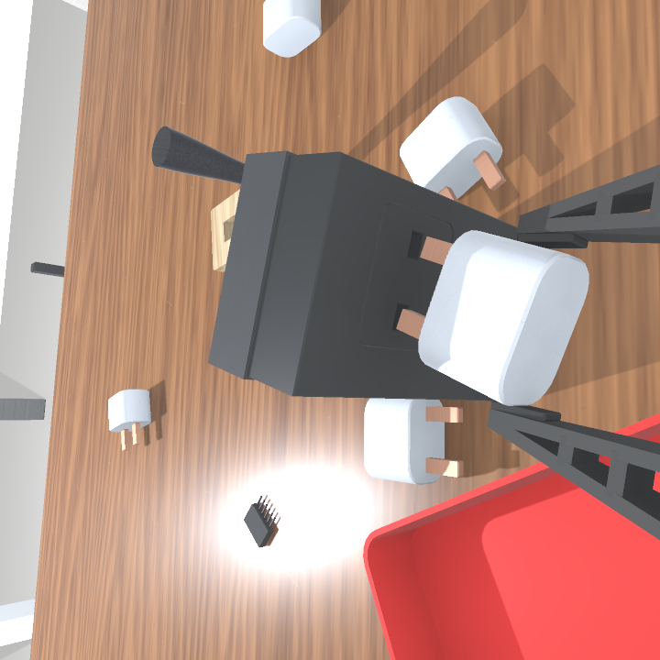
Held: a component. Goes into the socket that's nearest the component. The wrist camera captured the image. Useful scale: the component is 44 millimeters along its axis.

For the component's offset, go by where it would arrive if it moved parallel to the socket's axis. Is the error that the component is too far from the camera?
No

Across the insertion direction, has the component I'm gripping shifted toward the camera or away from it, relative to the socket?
It has shifted toward the camera.

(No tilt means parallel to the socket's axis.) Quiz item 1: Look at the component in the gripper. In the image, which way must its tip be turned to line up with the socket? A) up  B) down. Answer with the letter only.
B

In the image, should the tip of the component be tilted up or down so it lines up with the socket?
down
